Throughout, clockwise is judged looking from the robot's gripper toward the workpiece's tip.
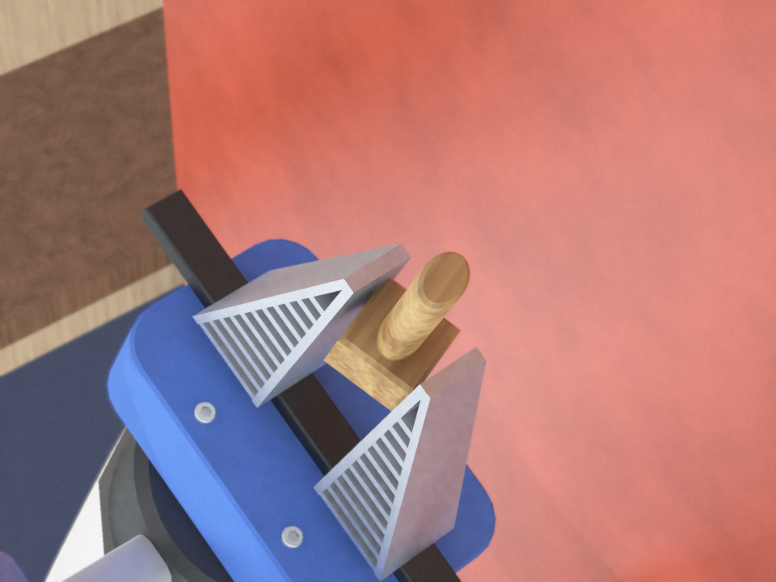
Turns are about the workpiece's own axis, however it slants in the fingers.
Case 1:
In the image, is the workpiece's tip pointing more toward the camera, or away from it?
toward

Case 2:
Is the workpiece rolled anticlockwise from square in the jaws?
no

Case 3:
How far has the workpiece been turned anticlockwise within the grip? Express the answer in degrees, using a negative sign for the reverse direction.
-18
